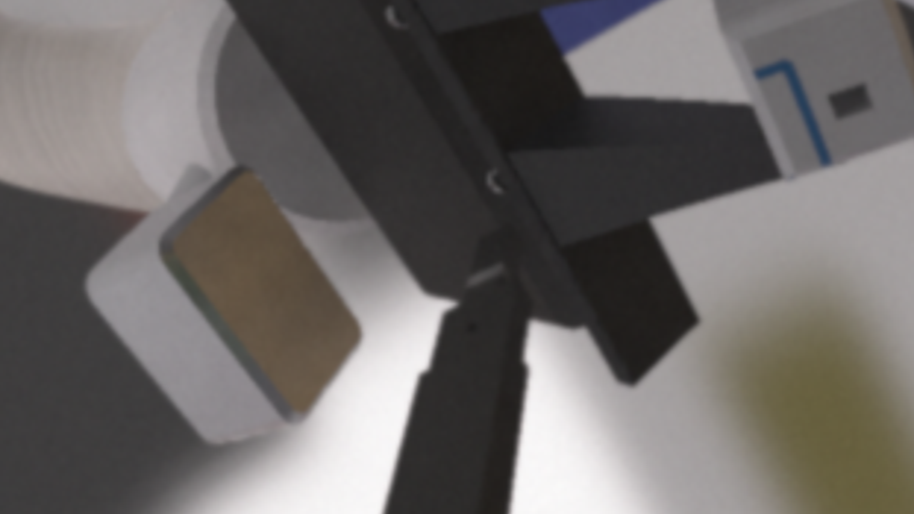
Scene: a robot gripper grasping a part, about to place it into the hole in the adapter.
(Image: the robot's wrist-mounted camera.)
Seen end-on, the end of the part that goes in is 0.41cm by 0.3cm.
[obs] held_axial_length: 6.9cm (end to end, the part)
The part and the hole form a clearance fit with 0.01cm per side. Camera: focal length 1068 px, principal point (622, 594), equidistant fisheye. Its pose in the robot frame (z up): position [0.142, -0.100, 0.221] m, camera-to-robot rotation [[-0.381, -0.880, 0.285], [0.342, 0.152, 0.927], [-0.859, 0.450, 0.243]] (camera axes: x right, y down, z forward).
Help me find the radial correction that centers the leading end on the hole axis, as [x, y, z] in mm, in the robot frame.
[-8.8, 0.5, -39.9]
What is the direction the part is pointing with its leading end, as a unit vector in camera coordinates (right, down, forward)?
[0.01, -0.73, 0.68]
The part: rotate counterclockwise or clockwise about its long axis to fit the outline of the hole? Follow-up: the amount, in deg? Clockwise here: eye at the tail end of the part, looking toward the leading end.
1 degree clockwise
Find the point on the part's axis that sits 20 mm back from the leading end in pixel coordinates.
(480, 338)
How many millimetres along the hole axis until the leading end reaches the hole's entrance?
5.0 mm
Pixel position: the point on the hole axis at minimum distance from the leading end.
(858, 118)
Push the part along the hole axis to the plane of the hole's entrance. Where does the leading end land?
(506, 219)
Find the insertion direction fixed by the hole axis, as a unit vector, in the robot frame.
[0.83, 0.52, -0.18]
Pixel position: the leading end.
(502, 239)
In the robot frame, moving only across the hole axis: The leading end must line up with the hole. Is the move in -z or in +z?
-z
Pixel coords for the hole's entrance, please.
(850, 101)
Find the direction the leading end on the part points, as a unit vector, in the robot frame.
[0.83, 0.52, -0.18]
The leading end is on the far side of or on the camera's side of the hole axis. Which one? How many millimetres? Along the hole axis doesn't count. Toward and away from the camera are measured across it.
12.2 mm to the far side
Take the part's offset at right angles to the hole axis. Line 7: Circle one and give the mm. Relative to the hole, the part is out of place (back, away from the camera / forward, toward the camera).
Back, away from the camera, 12.2 mm
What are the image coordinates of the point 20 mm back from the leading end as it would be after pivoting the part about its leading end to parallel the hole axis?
(480, 338)
